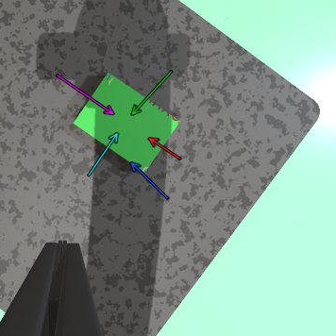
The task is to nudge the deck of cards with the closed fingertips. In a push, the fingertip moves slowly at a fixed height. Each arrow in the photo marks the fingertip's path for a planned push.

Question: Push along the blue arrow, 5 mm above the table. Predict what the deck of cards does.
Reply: It slides, and turns clockwise by about 10° (seen from above).
